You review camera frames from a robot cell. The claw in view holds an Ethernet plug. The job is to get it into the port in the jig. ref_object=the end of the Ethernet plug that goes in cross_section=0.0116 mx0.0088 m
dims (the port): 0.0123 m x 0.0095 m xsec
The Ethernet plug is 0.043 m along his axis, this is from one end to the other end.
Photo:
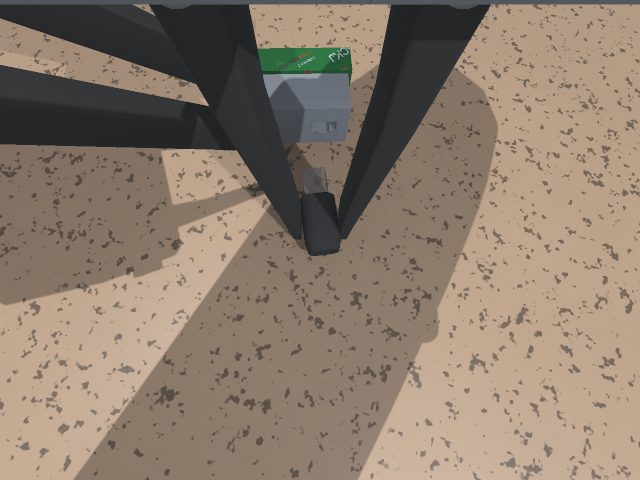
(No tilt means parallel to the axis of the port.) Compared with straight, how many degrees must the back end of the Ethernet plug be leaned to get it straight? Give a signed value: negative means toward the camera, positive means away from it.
-2°
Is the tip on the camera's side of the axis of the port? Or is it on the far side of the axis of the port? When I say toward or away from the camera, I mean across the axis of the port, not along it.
far side
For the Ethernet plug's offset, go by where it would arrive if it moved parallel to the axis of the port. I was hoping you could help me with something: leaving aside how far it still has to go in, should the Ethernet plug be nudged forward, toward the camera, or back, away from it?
forward
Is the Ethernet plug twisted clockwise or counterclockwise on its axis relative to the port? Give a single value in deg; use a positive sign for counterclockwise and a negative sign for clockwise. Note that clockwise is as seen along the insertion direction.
2
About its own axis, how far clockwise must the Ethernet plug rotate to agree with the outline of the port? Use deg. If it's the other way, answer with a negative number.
2
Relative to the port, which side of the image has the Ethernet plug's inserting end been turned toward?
Left
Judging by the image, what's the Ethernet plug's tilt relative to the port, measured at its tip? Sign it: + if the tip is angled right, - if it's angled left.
-4°
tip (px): [313, 170]
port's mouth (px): [324, 126]
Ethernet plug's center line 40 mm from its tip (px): [323, 245]
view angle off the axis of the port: 53 deg
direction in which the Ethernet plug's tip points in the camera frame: [-0.12, -0.96, 0.26]
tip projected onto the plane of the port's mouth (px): [311, 134]
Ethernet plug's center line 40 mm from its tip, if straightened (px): [317, 245]
